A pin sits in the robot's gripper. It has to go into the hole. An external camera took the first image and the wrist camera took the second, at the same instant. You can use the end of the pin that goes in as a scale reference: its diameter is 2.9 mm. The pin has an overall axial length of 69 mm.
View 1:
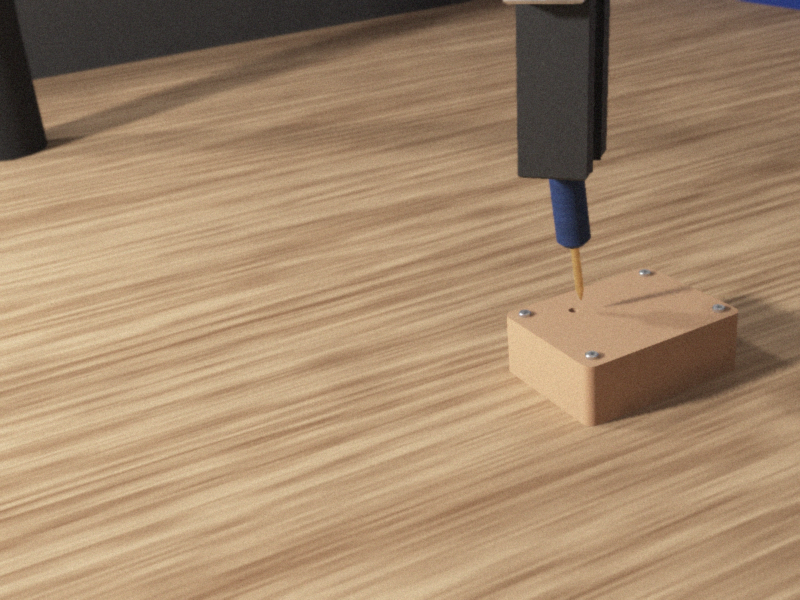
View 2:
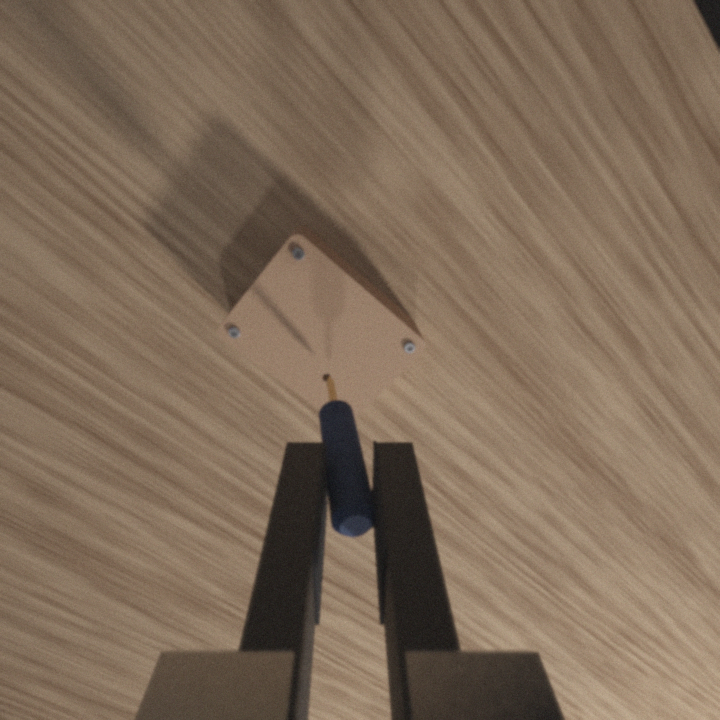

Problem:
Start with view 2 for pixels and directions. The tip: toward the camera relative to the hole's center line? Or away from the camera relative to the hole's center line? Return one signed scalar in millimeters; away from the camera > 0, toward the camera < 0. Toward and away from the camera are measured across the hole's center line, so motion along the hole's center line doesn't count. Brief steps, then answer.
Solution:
View 2: tip at [329, 376], hole at [326, 377]
View 1: tip at [581, 300], hole at [573, 310]
Let g be the gap along the axis, d the offset away from view 2's camera, and s the offset to the right in view 2
s ≈ 1.0 mm
In view 2 it looks -0.5 mm out along the axis: 0.46 g + 0.89 d - 0.01 s = -0.5
In view 1 it looks 3.4 mm out along the axis: 0.89 g + 0.12 d - 0.43 s = 3.4
Solving: g = 4.7 mm, d = -3.0 mm
Final answer: -3.0

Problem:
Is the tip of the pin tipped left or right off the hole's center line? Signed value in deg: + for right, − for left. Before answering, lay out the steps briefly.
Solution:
Tip at [329, 376]
50 mm back along its center line: [345, 469]
If it were straight, that would be at [327, 460]
The difference has a component of 18.1 px right
At about 3.66 px/mm, that's 18.1 / 3.66 = 4.9 mm
Its rear end leans asin(4.9 / 50) = 6° that way, so its tip points left
Final answer: -6

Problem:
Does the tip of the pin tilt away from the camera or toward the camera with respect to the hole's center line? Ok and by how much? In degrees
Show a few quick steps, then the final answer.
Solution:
If it were straight, the pin would be seen about 27° from end-on
It's seen about 31° from end-on
Its rear end leans 31 - 27 = 4° away from the camera, so its tip points toward the camera
Final answer: Toward, 4°

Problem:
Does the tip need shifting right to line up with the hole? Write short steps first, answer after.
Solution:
Tip at [329, 376], hole at [326, 377]
Gap along the axis ≈ 4.6 mm
Pushed straight in, it lands at [329, 371]
Its miss has a component of 2.5 px right
Scale that way ≈ 2.58 px/mm
Offset = 2.5 / 2.58 = 1.0 mm
Final answer: No

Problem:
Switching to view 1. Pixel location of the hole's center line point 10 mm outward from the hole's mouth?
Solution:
[573, 284]

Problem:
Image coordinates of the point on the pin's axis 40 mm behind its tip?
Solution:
[568, 195]

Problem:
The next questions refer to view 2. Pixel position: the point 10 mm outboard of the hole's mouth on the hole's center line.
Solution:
[326, 390]

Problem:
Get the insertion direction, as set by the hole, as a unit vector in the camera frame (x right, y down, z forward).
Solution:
[-0.03, -0.43, 0.90]

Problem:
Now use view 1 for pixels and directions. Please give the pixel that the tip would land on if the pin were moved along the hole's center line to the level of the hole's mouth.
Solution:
[581, 312]

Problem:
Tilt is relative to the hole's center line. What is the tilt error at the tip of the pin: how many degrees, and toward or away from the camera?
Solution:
5° away from the camera

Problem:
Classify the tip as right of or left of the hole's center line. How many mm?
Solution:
Right, 2.6 mm

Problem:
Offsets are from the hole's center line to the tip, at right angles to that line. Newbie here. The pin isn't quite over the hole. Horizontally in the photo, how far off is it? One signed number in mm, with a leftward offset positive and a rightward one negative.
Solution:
-2.6 mm
